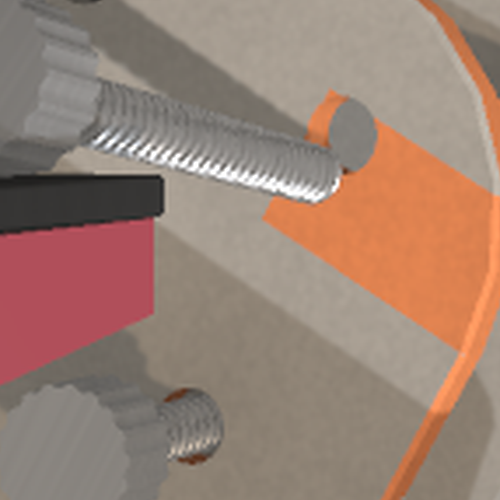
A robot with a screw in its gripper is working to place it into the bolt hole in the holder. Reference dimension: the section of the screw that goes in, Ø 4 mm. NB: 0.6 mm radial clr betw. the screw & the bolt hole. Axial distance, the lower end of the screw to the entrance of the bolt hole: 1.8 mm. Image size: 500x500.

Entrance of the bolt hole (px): (341, 135)
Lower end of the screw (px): (316, 175)
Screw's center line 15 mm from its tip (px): (175, 135)
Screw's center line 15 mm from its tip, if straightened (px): (169, 187)
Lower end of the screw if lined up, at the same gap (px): (326, 135)
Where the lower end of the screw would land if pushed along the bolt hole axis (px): (331, 174)
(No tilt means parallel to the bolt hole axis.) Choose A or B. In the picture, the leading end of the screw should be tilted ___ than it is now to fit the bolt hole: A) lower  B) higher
B
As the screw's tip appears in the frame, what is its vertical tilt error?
Tip tilted down
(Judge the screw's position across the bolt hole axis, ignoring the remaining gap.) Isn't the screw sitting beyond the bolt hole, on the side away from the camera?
Yes
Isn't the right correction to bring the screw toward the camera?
Yes
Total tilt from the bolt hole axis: 12 degrees
